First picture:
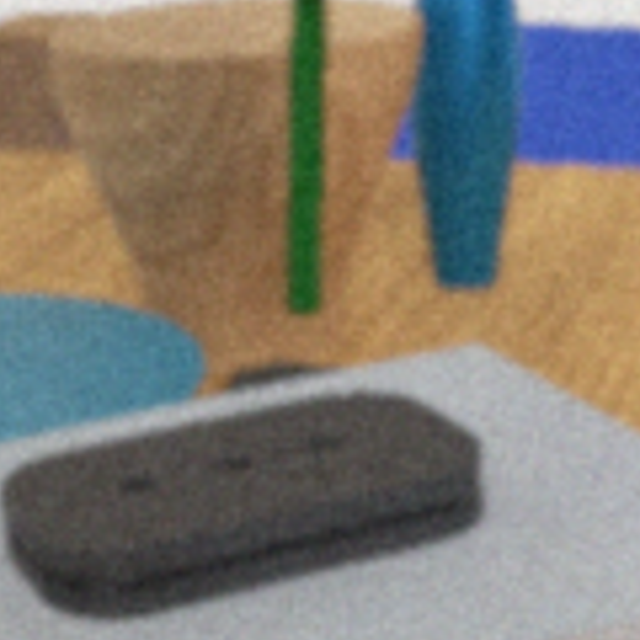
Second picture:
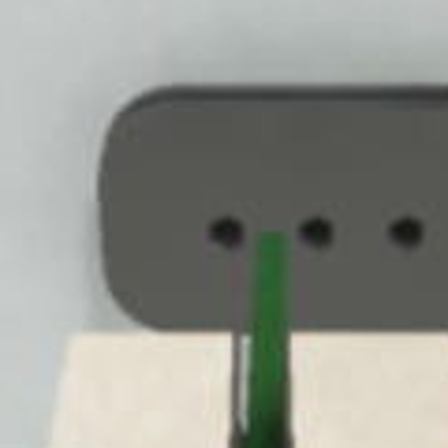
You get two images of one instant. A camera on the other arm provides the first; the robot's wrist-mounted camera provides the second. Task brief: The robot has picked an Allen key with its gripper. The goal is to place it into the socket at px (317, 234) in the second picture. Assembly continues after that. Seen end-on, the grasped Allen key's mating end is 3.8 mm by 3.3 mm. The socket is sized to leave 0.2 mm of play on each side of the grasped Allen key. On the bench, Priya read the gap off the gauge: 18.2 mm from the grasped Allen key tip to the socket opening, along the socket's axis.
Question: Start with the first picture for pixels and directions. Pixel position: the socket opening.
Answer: (233, 461)

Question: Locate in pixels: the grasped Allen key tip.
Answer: (304, 311)

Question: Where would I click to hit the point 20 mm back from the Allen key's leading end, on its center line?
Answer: (306, 123)

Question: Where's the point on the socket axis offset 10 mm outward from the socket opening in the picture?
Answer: (227, 374)

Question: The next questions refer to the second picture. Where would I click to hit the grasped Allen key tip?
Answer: (271, 244)

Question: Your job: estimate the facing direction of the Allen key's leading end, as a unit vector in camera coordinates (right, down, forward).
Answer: [0.02, -0.53, 0.85]

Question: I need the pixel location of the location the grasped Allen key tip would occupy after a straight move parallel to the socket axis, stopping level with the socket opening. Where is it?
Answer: (270, 171)

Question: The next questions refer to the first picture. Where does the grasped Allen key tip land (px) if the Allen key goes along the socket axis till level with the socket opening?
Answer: (312, 475)

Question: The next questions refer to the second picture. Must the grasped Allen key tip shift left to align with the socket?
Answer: no

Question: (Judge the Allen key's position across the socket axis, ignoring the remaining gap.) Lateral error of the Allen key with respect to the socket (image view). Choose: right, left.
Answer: Left

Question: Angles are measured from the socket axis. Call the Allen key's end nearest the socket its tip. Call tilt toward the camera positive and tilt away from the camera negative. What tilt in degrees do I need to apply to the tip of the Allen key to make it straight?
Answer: +3°

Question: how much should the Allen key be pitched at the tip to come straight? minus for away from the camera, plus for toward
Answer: +3°

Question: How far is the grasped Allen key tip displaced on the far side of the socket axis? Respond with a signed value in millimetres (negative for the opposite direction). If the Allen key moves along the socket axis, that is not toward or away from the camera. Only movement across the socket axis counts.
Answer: -9

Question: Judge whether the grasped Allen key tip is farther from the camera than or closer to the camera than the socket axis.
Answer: closer

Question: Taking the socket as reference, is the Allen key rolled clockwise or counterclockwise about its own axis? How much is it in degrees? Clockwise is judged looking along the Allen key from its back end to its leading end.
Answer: Can't tell exactly from this view: somewhere between 25° clockwise and 7° counterclockwise. A closer look or another angle would help.
